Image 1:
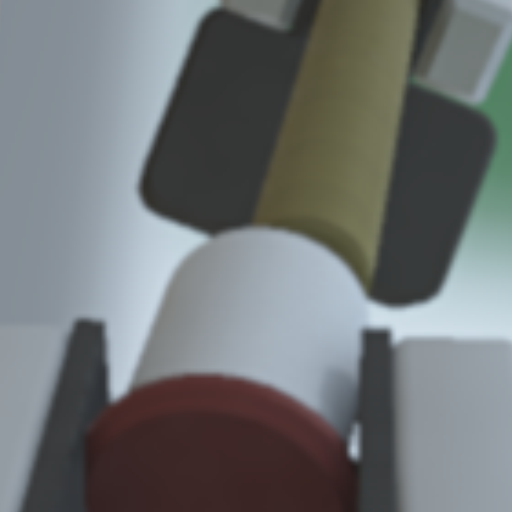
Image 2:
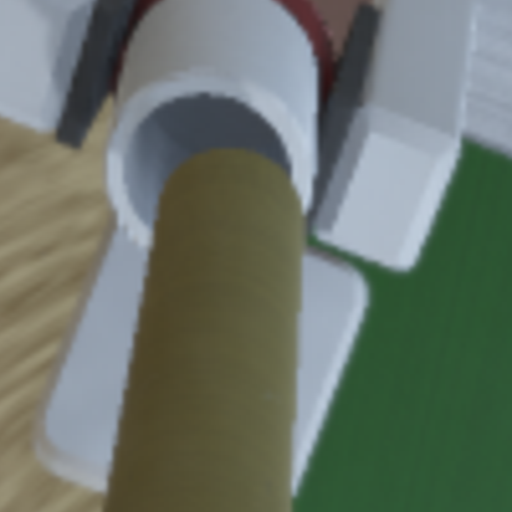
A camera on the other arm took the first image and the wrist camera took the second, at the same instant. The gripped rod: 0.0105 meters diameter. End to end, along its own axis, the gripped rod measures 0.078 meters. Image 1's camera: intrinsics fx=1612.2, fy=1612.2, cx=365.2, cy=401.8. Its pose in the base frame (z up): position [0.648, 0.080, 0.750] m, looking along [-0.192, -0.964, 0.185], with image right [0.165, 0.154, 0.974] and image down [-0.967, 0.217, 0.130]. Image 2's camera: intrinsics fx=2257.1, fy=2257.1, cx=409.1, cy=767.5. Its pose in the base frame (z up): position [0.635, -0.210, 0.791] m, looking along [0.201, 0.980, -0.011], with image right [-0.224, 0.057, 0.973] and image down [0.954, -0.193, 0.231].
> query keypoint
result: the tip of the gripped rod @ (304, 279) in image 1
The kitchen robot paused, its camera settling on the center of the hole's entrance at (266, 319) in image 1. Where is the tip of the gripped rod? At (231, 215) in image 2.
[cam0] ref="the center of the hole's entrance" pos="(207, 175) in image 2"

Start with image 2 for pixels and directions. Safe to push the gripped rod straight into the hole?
Not yet. Shift the gripped rod 2 mm left. Then push it straight in.
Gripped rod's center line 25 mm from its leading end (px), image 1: (337, 143)
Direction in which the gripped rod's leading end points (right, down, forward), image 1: [-0.09, 0.56, -0.82]
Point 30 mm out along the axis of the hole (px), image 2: (182, 357)
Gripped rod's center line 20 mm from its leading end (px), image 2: (217, 339)
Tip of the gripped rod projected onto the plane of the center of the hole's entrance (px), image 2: (236, 173)
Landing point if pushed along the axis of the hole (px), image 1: (292, 331)
